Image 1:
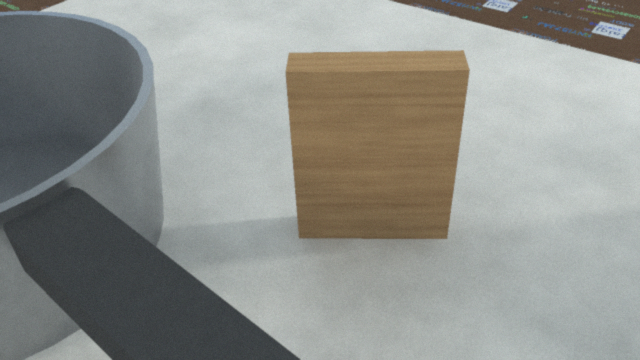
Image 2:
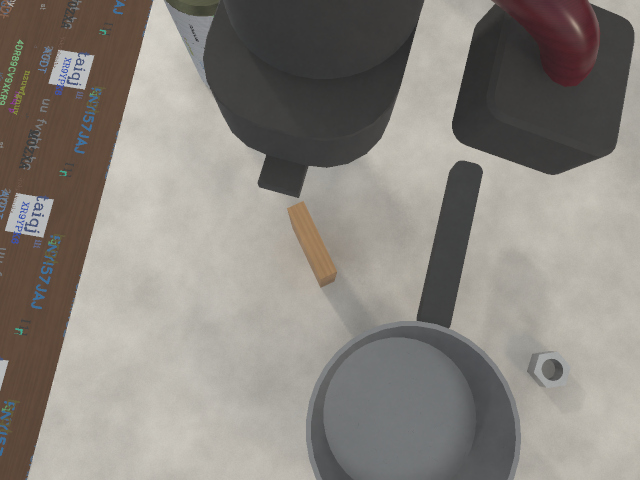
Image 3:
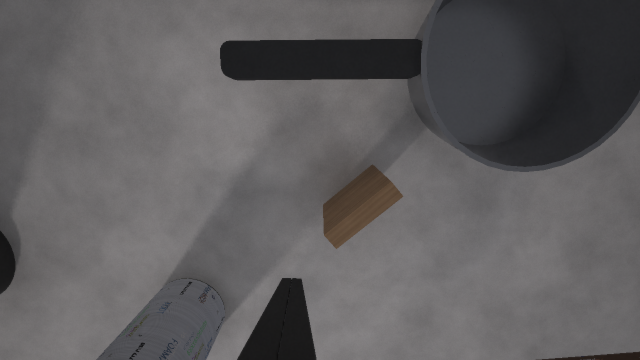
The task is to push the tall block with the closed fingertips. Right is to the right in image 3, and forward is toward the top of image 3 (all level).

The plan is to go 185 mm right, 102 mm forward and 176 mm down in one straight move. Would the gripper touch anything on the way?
Yes
